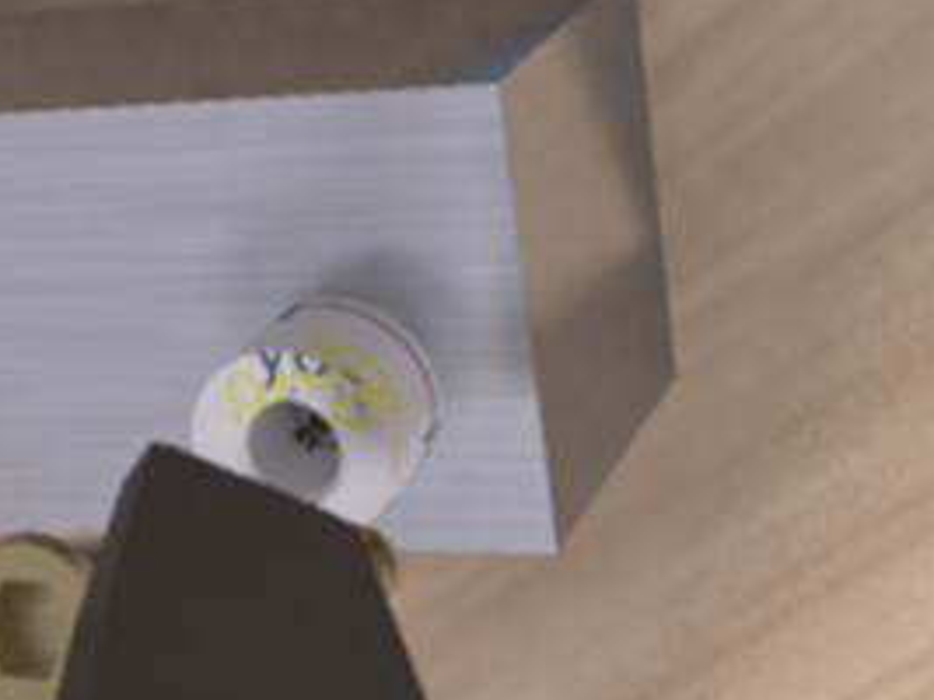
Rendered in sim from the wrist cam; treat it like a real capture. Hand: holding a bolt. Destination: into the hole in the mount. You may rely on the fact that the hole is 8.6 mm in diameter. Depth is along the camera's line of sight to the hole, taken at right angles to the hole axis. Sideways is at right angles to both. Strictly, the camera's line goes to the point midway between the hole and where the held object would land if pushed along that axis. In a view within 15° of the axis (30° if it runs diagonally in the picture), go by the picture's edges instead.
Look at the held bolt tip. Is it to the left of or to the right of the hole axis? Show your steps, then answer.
Tip at [359, 571], hole at [289, 451]
Gap along the axis ≈ 9.8 mm
Pushed straight in, it lands at [401, 518]
Its miss has a component of 128.8 px right
Scale that way ≈ 12.17 px/mm
Offset = 128.8 / 12.17 = 10.6 mm
=> right
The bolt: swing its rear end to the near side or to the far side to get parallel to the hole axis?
far side
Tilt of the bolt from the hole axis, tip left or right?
right
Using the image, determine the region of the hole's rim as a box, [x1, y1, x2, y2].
[242, 403, 338, 498]
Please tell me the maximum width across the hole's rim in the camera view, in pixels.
104
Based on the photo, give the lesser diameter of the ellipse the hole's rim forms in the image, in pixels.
86
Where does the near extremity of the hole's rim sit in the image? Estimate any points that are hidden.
[318, 417]
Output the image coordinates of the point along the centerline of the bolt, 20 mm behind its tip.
[233, 593]
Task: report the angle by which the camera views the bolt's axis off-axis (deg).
27
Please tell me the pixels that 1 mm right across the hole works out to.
12.1
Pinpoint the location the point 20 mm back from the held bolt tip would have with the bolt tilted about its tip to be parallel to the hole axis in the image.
[260, 692]
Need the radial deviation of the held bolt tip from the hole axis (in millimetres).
10.8
